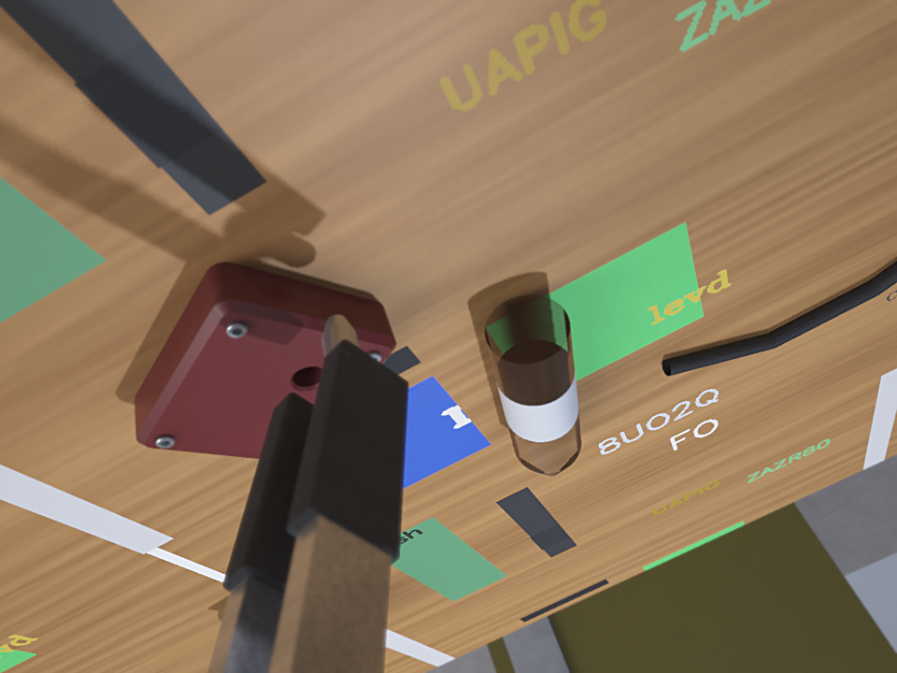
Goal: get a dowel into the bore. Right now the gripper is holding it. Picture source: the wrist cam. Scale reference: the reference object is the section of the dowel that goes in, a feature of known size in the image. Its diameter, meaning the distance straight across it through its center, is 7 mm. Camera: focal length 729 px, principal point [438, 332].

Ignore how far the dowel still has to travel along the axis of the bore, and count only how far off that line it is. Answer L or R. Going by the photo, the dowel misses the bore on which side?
R
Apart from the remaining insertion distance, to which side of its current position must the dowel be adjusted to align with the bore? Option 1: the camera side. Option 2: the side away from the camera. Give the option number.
2
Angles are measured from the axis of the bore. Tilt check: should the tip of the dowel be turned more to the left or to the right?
left
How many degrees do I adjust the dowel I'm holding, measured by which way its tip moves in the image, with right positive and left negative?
-5°
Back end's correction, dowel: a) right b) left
a
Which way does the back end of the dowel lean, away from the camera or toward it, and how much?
Away from the camera, 4 degrees.
